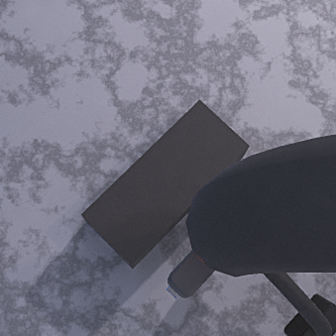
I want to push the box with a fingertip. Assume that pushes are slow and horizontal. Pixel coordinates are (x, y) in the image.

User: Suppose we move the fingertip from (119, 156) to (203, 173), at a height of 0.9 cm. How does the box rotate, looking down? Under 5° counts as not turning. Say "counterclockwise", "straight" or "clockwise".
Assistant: clockwise

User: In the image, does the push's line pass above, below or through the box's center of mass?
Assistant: Above it

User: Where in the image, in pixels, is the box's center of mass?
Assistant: (165, 184)
